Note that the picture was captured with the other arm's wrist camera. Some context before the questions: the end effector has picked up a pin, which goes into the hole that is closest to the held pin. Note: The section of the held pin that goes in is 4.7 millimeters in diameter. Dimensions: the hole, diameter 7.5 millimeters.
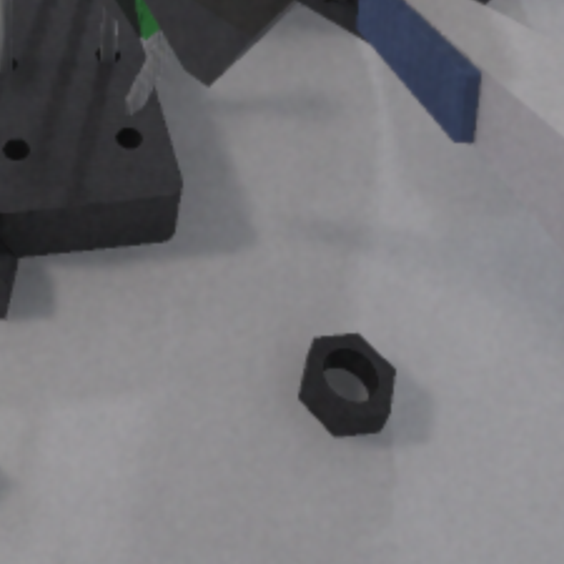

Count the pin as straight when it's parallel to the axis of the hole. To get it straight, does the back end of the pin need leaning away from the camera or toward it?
Away from the camera

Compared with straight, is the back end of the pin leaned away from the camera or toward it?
Toward the camera

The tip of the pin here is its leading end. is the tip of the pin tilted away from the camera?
yes

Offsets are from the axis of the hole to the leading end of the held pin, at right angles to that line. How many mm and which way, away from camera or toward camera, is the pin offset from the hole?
8 mm toward the camera.

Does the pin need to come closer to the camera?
No.

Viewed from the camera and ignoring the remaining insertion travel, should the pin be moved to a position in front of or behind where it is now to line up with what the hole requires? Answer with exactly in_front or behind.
behind

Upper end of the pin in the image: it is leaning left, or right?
right
